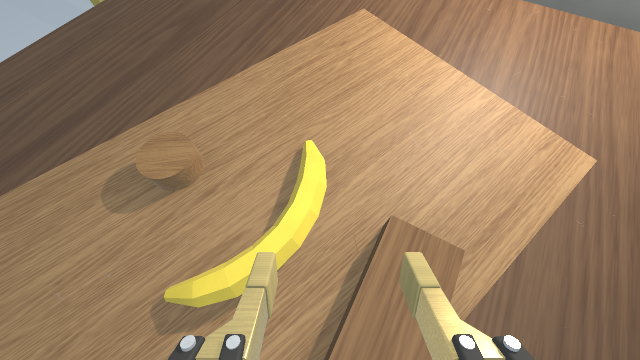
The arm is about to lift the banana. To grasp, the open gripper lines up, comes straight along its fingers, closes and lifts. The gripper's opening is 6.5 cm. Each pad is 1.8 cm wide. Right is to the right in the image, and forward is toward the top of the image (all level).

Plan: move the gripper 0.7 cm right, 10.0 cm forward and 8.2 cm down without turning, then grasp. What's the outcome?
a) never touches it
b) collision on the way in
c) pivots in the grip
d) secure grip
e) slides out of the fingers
b

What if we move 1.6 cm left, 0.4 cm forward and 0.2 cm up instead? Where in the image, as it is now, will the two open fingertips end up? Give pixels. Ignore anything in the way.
(246, 258) and (369, 258)

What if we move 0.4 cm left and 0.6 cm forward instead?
(269, 255) and (391, 256)
